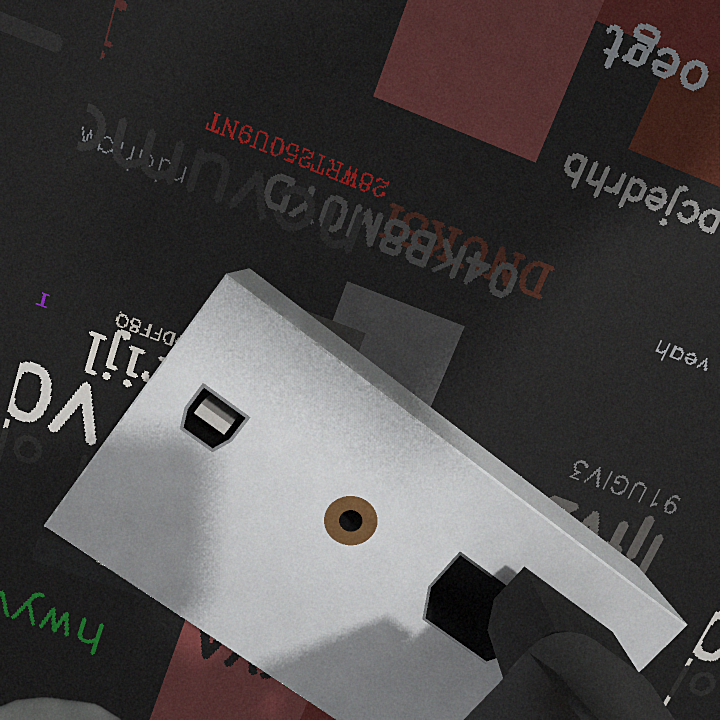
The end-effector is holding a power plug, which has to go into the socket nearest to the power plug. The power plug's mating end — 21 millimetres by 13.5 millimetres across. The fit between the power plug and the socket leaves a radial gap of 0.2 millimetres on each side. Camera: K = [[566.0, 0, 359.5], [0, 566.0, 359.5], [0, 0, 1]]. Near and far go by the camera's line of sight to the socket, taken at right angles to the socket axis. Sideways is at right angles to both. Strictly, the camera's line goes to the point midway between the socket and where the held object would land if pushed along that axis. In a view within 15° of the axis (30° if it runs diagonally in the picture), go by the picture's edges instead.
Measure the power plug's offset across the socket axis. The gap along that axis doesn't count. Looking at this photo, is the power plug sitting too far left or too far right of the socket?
It's sitting too far right.
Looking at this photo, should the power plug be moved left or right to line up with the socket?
It should be moved left.
